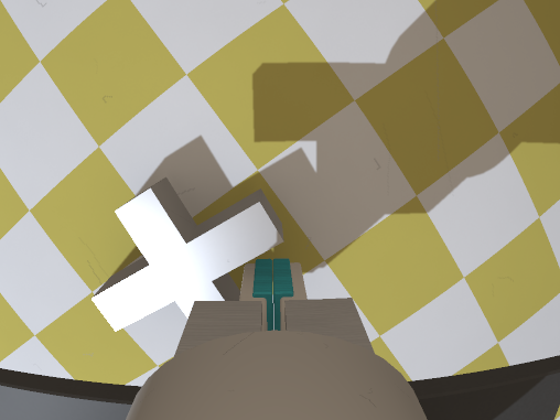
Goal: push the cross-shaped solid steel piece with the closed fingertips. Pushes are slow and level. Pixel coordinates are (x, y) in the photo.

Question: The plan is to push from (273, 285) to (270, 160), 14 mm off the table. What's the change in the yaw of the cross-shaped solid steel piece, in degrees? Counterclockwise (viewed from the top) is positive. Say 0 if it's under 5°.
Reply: 32
